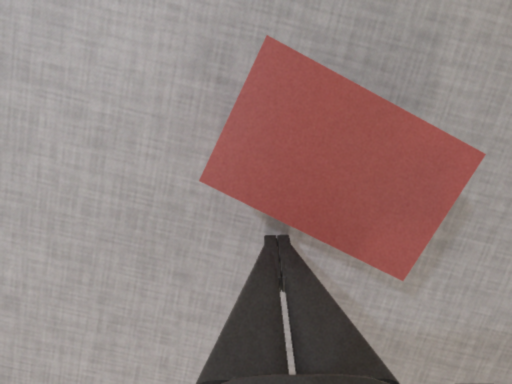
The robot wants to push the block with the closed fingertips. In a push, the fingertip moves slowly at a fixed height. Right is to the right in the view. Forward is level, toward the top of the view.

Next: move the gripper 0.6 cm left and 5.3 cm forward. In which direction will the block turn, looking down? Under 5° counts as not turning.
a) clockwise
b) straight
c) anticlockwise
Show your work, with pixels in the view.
The push goes from (276, 241) to (268, 156).
In the view, it goes mostly up.
The center of mass is at (324, 164). Projected to the push's height, it's at (316, 162).
The push's line passes left of the center of mass.
Pushing up, left of the center of mass, turns it clockwise.
Answer: a

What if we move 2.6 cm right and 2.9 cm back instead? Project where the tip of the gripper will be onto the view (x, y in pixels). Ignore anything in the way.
(315, 284)

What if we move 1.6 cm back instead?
(276, 265)
